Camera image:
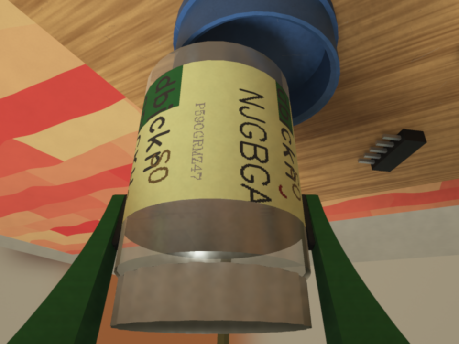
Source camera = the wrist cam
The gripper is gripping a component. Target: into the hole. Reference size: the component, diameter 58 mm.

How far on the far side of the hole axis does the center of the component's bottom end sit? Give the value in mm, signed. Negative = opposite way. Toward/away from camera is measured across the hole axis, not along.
-2.7
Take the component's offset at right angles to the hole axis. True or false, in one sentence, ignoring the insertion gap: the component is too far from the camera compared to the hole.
False, it is not too far from the camera.
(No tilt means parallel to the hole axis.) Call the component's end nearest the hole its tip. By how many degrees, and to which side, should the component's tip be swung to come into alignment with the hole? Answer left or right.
2 degrees, right
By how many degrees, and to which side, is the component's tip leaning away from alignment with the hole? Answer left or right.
2 degrees, left
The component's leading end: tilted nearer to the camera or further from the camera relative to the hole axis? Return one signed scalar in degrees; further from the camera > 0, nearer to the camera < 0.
1
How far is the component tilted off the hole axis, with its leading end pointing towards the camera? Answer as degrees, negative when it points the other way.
-1
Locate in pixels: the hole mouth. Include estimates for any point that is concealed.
(254,86)
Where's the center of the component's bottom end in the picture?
(217,96)
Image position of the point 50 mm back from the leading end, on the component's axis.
(215,207)
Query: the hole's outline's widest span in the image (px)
150 px
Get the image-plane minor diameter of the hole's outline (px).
109 px
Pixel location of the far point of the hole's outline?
(250,130)
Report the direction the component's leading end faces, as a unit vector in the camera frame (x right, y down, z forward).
[0.00, -0.87, 0.50]
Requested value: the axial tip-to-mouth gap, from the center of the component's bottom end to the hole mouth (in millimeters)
9.0 mm
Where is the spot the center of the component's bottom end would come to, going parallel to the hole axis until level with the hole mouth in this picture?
(218,81)
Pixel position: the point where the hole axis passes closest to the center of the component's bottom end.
(254,102)
